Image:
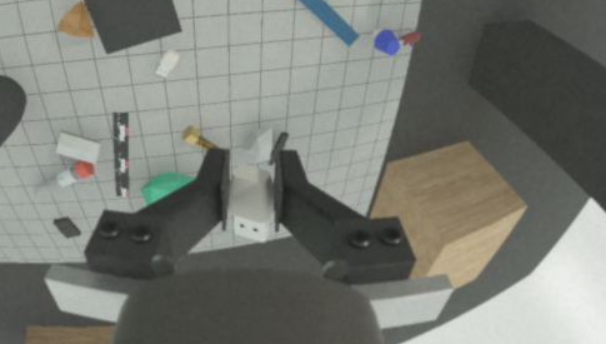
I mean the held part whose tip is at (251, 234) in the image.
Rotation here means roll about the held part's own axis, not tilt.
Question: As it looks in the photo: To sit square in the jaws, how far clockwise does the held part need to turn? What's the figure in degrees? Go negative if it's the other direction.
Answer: -22
